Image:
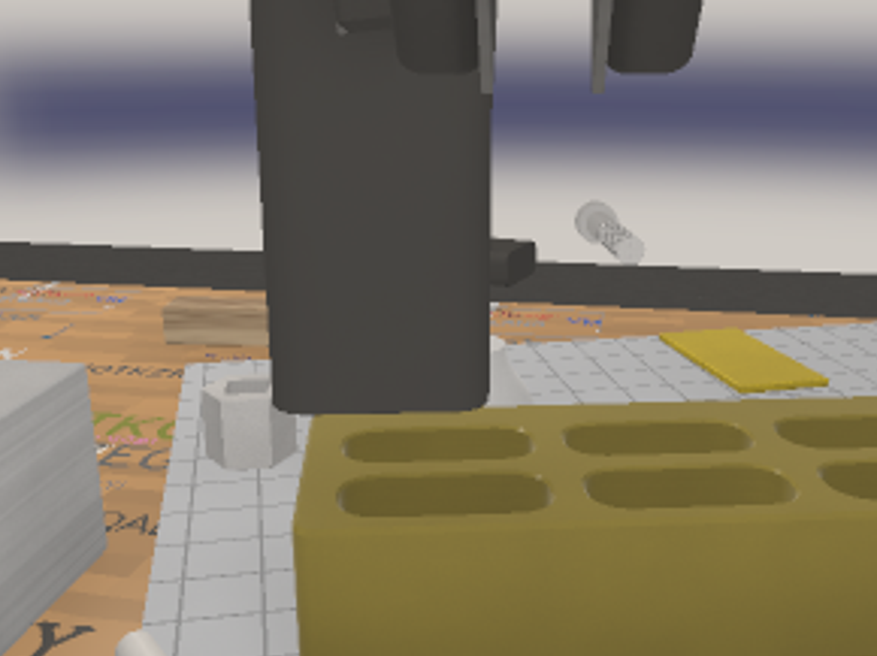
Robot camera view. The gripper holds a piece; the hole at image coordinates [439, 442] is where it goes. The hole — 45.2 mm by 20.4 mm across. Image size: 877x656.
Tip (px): (381, 398)
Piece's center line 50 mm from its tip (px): (375, 146)
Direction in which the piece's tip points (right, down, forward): [0.00, 0.95, 0.31]
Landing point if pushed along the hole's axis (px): (384, 501)
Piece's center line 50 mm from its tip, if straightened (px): (374, 146)
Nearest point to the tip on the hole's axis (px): (438, 350)
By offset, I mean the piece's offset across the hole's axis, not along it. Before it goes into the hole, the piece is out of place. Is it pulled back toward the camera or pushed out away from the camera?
Pulled back
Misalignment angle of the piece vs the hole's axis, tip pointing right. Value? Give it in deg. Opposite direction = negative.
-0.2
